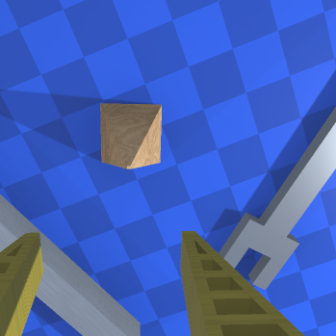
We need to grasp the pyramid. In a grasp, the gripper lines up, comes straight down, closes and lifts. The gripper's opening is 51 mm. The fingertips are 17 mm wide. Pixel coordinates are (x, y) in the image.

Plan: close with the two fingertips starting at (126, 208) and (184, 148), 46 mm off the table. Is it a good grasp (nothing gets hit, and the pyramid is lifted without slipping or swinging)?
No
